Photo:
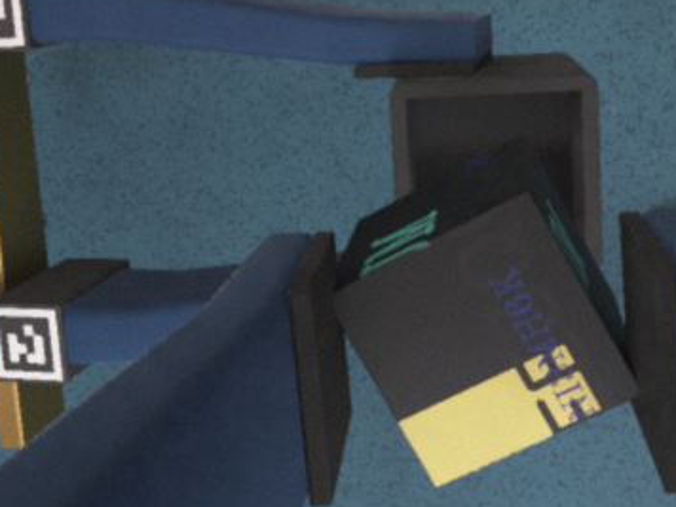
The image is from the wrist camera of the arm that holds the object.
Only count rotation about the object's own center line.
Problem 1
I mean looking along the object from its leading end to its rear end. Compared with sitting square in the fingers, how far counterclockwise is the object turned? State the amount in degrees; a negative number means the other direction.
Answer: -25
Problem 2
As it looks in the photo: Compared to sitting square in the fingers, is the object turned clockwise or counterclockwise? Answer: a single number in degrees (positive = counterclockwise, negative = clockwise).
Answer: 25
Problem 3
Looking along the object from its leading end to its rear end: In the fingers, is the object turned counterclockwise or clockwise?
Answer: clockwise
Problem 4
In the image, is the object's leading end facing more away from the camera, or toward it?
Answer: away
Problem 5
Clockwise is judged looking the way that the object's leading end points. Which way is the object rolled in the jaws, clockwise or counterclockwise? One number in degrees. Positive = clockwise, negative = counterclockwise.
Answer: -25
